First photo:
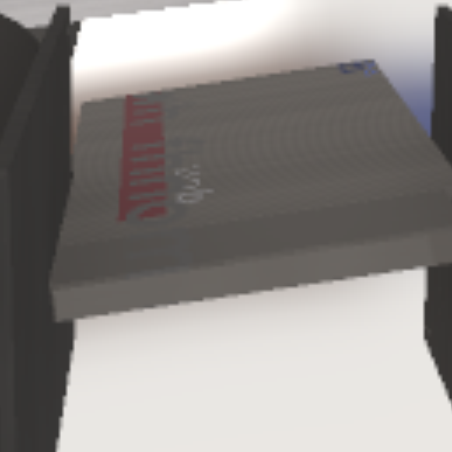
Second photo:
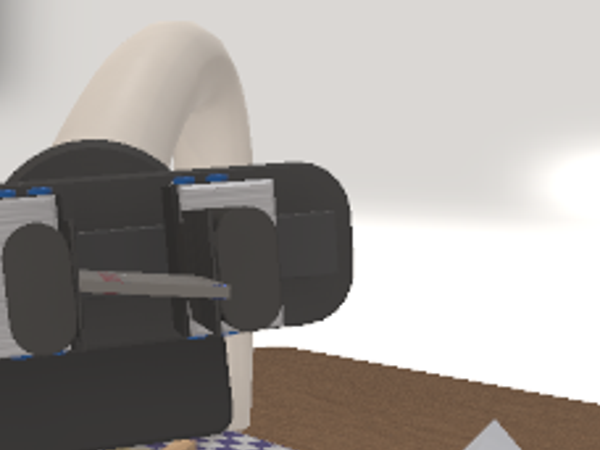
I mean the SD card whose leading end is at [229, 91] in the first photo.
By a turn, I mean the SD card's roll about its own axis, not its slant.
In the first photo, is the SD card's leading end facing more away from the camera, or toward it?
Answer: away

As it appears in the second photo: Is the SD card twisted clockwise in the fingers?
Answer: yes
